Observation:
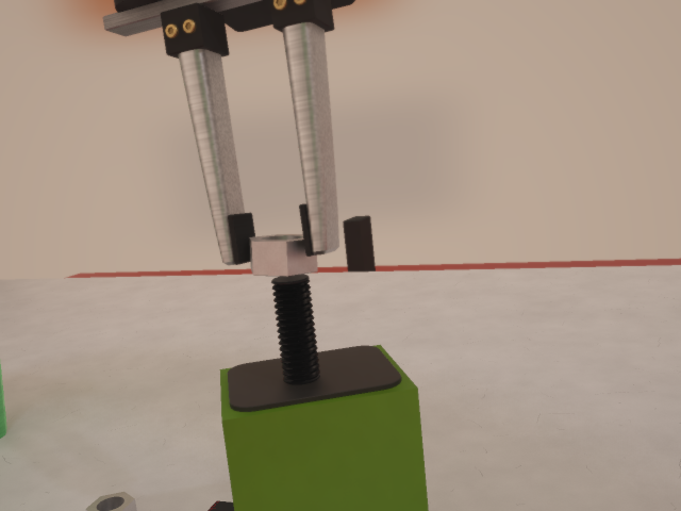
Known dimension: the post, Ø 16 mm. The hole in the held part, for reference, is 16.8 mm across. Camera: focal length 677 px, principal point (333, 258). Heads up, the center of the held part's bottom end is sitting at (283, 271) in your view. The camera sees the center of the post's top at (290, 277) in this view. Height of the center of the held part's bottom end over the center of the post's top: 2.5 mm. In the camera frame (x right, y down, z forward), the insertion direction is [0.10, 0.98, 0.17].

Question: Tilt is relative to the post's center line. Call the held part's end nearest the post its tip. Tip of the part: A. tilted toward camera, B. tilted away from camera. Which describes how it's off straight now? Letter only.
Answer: A
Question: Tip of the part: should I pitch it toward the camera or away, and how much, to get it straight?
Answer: Away, 2°
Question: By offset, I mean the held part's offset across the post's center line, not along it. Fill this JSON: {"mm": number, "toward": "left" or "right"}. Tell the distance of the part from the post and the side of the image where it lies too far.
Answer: {"mm": 2, "toward": "left"}
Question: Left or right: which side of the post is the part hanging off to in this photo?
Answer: left
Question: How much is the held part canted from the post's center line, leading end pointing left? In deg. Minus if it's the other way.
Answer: 4
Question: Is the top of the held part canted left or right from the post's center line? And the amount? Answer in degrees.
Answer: right, 4°
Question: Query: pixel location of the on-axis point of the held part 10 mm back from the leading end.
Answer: (282, 246)
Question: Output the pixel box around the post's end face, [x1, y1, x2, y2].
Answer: [272, 274, 308, 282]
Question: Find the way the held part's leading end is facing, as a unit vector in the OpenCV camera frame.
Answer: [0.03, 0.99, 0.14]
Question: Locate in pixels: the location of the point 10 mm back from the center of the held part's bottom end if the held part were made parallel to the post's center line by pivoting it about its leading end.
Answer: (280, 246)
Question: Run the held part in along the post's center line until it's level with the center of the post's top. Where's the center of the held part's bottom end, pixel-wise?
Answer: (284, 277)
